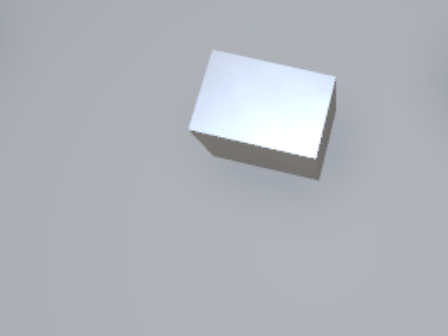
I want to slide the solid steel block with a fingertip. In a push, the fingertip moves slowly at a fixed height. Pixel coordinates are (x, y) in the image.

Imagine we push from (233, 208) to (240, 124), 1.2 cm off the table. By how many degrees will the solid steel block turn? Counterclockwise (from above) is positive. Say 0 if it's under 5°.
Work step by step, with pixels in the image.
In the image, it goes mostly up.
The center of mass is at (269, 119). Projected to the push's height, it's at (273, 129).
The push's line passes left of the center of mass.
Pushing up, left of the center of mass, turns it clockwise.
Answer: -51
